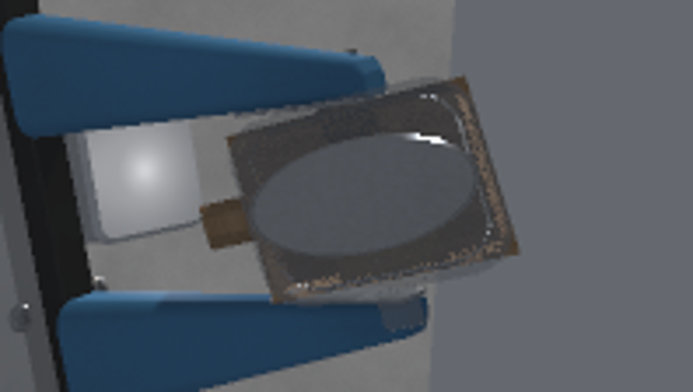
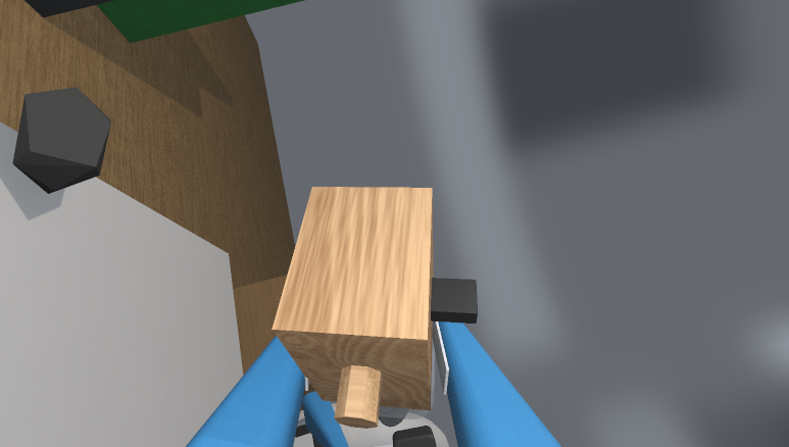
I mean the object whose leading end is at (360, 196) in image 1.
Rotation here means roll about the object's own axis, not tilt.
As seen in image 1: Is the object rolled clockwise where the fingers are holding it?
no
